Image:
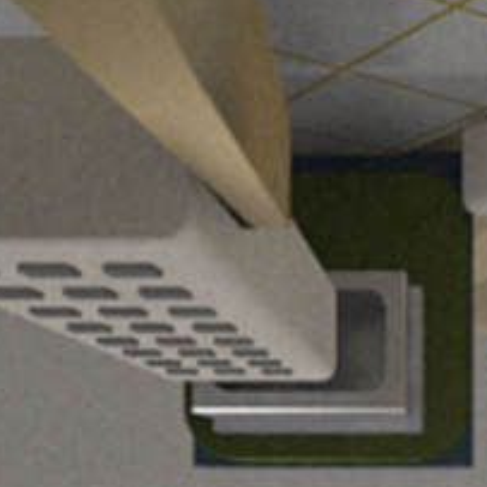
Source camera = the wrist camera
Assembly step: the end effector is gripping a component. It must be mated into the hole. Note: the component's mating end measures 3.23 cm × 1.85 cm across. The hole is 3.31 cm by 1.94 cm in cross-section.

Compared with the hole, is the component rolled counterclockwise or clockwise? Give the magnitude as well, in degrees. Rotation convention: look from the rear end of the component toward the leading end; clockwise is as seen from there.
0°

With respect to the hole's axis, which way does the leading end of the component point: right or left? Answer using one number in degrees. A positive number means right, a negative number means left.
0

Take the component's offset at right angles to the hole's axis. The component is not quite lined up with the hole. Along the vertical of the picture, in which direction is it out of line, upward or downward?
Upward

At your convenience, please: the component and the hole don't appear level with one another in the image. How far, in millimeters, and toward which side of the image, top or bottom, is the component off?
Toward the top, 1.2 mm

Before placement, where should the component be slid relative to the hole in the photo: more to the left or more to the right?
It should be slid more to the right.

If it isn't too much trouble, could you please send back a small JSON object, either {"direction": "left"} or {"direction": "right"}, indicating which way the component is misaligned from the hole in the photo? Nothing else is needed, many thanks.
{"direction": "left"}
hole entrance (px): [298, 340]
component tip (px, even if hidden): [248, 330]
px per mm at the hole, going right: 5.3
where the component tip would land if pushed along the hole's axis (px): [253, 334]
